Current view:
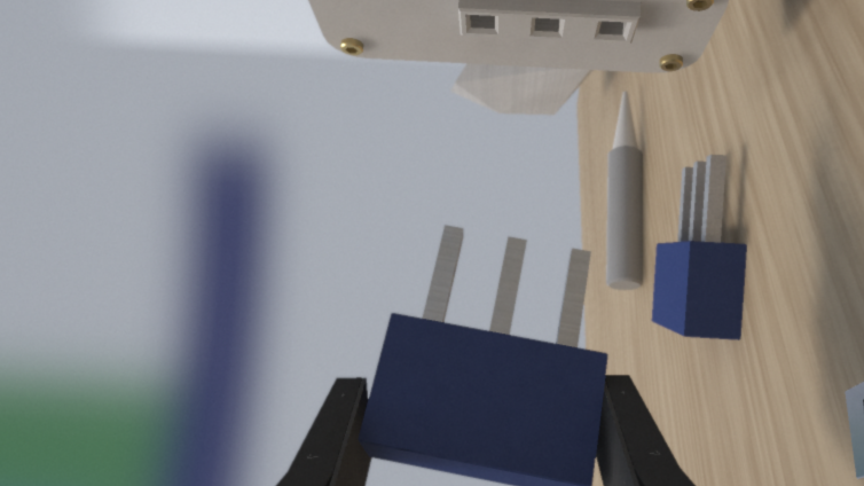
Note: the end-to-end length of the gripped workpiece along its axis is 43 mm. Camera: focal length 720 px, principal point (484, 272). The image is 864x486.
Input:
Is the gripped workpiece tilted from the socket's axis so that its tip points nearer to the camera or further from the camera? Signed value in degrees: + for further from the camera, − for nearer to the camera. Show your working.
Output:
If it were straight, the gripped workpiece would be seen about 74° from end-on
It's seen about 62° from end-on
Its tail end leans 74 - 62 = 12° nearer to the camera, so its tip points further from the camera
Final answer: 12

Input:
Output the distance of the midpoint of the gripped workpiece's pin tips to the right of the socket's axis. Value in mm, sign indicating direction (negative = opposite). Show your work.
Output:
Tip at (516, 242), socket at (547, 27)
Gap along the axis ≈ 38.0 mm
Pushed straight in, it lands at (527, 59)
Its miss has a component of 18.5 px to the left
Scale that way ≈ 5.21 px/mm
Offset = 18.5 / 5.21 = 3.6 mm
Final answer: -3.6

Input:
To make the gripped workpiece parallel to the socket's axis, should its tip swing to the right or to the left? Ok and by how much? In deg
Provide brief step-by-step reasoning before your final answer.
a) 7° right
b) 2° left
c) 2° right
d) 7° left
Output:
Tip at (516, 242)
30 mm back along its center line: (487, 396)
If it were straight, that would be at (507, 404)
The difference has a component of 19.9 px to the left
At about 5.74 px/mm, that's 19.9 / 5.74 = 3.5 mm
Its tail end leans asin(3.5 / 30) = 7° that way, so its tip points to the right
Final answer: d

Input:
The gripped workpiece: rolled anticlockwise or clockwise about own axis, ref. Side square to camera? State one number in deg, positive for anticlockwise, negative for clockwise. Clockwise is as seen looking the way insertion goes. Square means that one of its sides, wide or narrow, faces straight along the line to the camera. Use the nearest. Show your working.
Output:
Across its tip, its midline runs from (444, 229) to (589, 255)
Square to the camera, that would run from (444, 228) to (589, 256)
So it's rolled about 1° anticlockwise
Final answer: 1

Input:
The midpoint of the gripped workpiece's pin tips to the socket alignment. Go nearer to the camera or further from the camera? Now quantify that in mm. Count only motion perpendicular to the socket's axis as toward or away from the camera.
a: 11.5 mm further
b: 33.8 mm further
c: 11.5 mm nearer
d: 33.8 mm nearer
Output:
c

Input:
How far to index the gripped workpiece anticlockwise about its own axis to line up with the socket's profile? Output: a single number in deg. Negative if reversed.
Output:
1

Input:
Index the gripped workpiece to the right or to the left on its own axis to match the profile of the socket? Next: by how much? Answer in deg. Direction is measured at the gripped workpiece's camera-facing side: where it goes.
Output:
Left, 1°

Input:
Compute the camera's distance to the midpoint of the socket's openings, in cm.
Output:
14.1 cm

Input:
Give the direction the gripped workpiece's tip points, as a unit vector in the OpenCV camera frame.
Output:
[0.19, -0.89, 0.42]
